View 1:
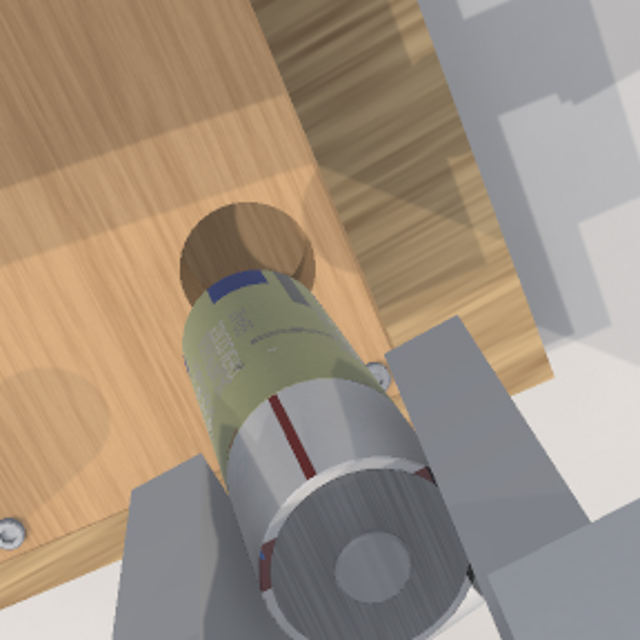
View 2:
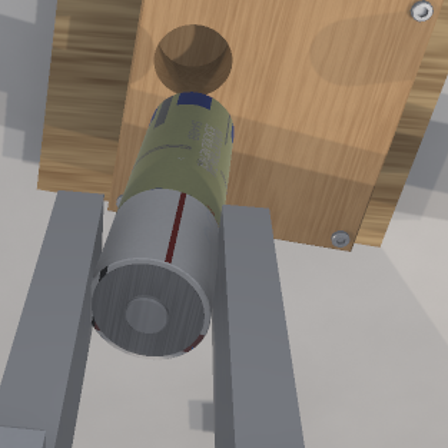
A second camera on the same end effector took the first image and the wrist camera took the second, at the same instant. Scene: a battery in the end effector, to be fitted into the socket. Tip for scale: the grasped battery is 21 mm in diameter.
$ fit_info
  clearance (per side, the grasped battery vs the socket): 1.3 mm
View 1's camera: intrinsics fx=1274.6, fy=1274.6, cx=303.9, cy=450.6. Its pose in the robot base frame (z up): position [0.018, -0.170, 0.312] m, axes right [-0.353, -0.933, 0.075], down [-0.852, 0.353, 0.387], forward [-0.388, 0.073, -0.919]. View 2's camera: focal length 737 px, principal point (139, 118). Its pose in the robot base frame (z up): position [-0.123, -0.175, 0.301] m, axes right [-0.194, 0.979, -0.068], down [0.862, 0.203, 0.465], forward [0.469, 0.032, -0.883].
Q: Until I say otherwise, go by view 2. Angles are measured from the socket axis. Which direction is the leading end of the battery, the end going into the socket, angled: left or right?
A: right
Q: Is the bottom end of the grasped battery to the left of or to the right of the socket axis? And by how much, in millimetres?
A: 0.1 mm left
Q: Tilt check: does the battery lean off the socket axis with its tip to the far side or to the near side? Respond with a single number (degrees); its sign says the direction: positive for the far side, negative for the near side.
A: 3
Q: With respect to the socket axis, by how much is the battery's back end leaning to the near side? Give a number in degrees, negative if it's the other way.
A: 3
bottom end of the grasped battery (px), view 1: (255, 341)
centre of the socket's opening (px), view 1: (247, 269)
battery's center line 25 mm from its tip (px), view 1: (286, 400)
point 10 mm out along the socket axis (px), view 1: (249, 285)
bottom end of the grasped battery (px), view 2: (192, 130)
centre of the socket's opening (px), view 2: (193, 61)
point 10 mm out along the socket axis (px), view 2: (192, 75)
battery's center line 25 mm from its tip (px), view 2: (180, 178)
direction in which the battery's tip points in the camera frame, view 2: [0.17, -0.41, 0.89]
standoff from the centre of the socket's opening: 41.8 mm
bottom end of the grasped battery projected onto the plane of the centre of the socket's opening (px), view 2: (192, 63)
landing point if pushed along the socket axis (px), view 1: (246, 266)
